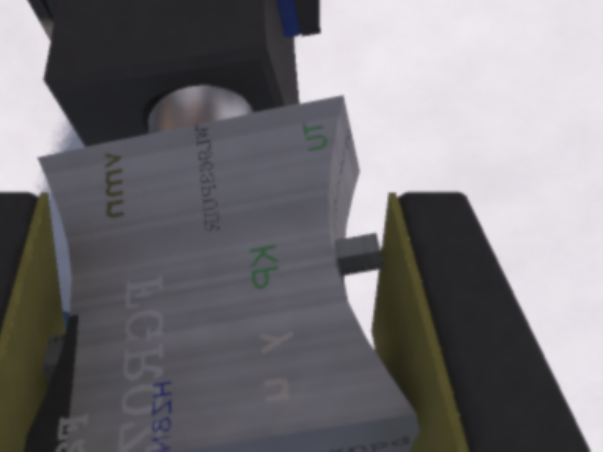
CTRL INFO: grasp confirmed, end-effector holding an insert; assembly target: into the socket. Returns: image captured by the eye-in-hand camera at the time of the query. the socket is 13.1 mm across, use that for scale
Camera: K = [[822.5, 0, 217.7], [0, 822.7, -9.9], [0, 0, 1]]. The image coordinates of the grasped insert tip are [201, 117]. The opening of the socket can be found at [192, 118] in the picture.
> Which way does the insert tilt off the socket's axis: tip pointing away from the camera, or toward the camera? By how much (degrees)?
0°

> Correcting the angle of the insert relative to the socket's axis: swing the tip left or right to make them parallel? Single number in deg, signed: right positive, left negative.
4

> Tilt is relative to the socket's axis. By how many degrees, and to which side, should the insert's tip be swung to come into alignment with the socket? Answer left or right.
4 degrees, right

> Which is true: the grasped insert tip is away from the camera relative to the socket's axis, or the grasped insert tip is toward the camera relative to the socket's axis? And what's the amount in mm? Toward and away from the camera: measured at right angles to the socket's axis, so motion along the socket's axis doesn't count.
5.5 mm toward

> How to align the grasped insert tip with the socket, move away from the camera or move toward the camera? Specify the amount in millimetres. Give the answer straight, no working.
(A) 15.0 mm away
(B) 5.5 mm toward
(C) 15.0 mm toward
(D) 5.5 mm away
D
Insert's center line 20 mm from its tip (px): [212, 274]
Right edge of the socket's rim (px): [243, 119]
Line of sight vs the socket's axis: 54°
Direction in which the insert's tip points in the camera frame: [-0.07, -0.70, 0.71]
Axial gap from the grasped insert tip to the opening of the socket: 3.7 mm
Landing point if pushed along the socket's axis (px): [201, 92]
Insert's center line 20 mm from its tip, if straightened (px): [198, 275]
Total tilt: 4°
